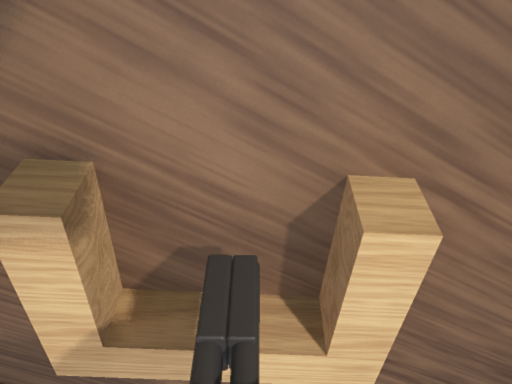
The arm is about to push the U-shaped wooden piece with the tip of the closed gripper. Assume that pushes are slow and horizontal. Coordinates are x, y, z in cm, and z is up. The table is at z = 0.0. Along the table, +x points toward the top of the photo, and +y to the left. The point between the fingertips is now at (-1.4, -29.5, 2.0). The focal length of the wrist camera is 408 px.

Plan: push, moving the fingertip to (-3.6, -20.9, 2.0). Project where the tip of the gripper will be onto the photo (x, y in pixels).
(17, 307)

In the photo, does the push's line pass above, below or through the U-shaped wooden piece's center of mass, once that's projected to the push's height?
Above it

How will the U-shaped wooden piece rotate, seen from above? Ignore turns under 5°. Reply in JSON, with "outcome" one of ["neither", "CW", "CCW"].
{"outcome": "CCW"}
